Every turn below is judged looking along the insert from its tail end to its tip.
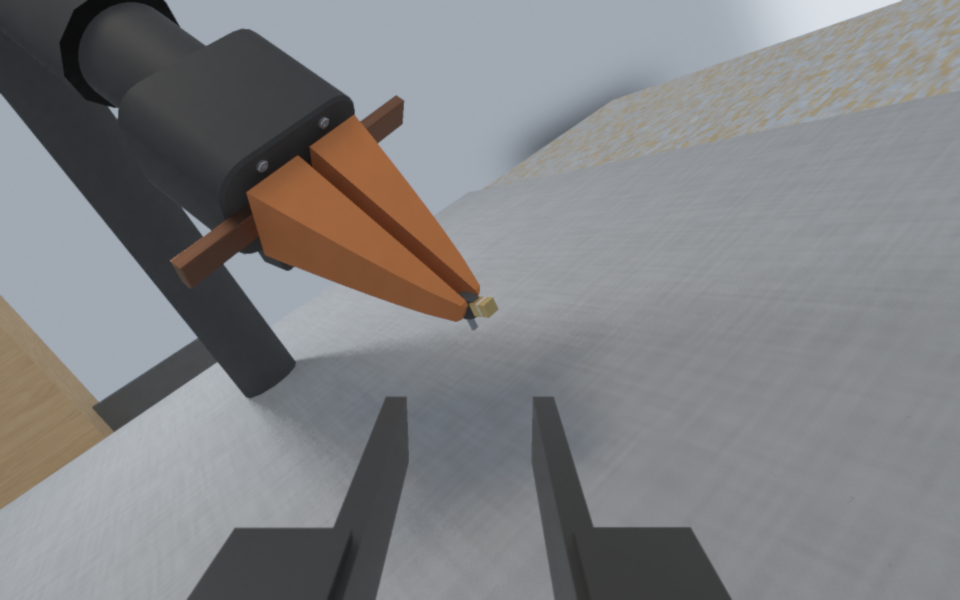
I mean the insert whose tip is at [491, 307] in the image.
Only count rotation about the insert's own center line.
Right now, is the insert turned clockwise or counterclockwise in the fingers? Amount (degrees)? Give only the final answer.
Counterclockwise, 7°
